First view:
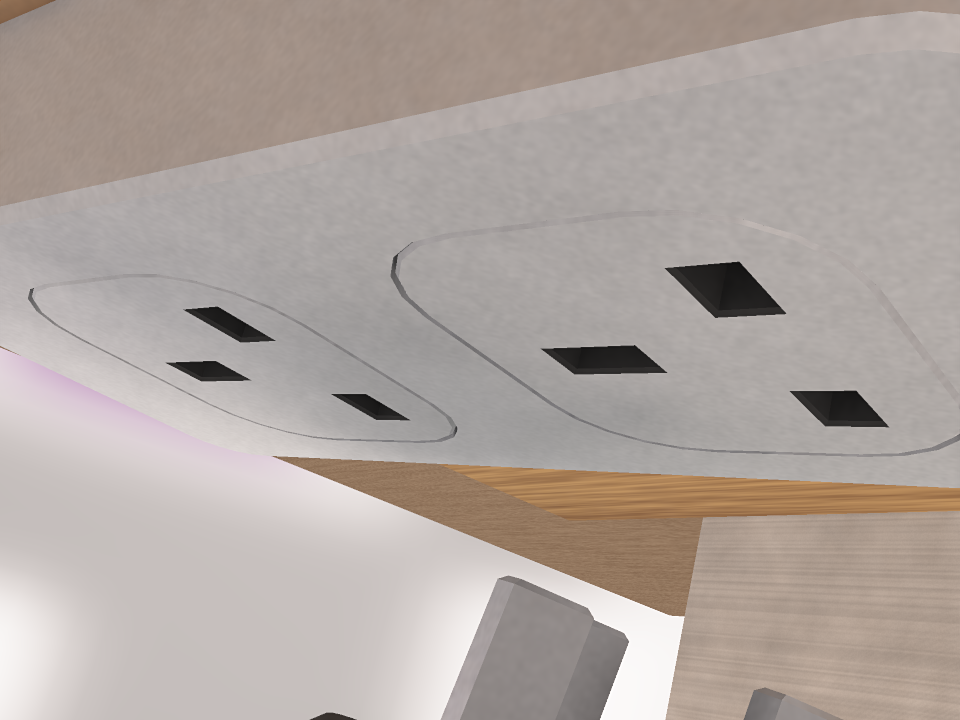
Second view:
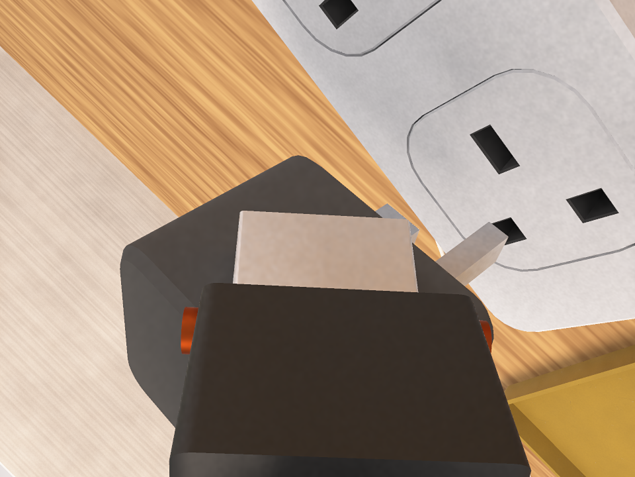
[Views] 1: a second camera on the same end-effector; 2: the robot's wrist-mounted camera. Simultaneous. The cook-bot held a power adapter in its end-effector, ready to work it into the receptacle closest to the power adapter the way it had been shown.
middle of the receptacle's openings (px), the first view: (679, 358)
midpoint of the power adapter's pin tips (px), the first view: (627, 632)
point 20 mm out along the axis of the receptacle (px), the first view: (631, 595)
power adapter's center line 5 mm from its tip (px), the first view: (605, 691)
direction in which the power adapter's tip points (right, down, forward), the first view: [0.38, -0.90, 0.20]
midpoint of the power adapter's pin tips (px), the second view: (433, 247)
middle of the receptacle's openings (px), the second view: (517, 181)
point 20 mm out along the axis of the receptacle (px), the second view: (463, 245)
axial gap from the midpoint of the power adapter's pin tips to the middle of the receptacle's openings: 22.1 mm
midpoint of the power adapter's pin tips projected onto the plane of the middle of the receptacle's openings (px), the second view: (493, 177)
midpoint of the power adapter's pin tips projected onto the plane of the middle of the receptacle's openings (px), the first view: (678, 380)

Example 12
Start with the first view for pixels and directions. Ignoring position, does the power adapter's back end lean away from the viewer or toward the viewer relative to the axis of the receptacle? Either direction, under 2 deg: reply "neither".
away

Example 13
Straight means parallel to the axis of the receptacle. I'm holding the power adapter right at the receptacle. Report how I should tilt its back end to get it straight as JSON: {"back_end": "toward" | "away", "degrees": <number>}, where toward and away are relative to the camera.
{"back_end": "toward", "degrees": 5.7}

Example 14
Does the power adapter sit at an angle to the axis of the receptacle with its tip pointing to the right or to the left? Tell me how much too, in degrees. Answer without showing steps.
9.1 deg right

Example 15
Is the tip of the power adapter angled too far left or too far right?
Too far right

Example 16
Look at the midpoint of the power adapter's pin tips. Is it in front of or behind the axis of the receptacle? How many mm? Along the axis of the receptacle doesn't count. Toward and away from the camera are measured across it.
5.0 mm behind

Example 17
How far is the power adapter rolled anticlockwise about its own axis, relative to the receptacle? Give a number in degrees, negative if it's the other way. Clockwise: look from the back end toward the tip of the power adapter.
33.4

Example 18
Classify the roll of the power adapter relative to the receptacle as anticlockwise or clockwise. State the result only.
anticlockwise

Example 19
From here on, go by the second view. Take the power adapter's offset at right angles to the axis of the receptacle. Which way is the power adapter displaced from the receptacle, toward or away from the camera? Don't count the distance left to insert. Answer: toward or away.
away

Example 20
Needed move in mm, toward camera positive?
3.3 mm
